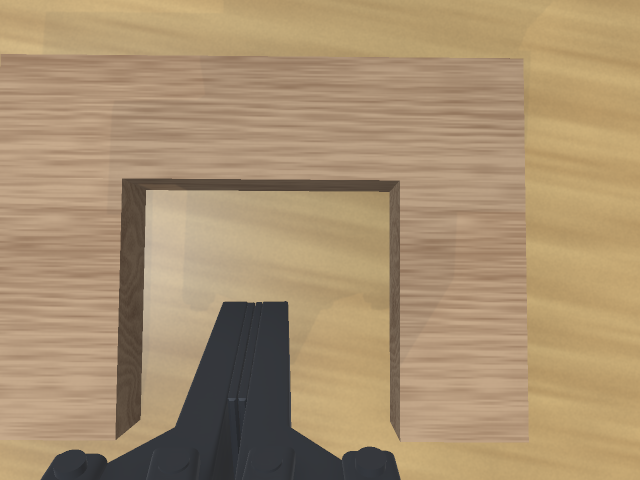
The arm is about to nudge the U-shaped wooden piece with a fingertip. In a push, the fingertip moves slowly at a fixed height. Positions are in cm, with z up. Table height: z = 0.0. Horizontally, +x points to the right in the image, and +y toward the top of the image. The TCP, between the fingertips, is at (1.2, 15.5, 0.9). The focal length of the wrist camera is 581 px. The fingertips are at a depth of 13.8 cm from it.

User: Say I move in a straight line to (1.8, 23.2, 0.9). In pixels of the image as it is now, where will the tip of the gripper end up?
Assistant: (282, 26)

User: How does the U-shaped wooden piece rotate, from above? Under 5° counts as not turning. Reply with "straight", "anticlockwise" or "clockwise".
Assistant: straight
